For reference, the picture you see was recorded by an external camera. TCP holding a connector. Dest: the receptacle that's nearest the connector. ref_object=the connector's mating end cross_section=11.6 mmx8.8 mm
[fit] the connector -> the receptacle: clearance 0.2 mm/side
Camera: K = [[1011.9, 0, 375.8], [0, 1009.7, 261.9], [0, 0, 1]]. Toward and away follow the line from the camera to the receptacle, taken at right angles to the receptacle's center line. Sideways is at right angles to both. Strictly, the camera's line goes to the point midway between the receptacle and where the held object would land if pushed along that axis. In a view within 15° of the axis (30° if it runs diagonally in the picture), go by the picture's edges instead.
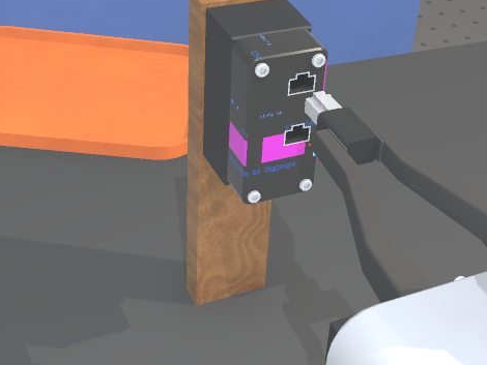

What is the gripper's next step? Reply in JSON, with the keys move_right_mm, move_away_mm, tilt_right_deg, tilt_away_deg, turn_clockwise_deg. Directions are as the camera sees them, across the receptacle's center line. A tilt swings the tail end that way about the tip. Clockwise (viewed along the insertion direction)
{"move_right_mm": 0.1, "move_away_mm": 0.0, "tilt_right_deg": 0, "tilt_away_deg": 0, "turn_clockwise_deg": 0}
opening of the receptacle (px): [301, 85]
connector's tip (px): [316, 102]
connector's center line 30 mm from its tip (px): [349, 139]
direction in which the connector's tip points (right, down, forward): [-0.49, -0.62, 0.61]
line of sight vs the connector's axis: 43°
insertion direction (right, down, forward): [-0.49, -0.62, 0.61]
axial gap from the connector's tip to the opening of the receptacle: 14.5 mm
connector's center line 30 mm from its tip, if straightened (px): [349, 139]
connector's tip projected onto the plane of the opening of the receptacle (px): [301, 85]
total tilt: 0°
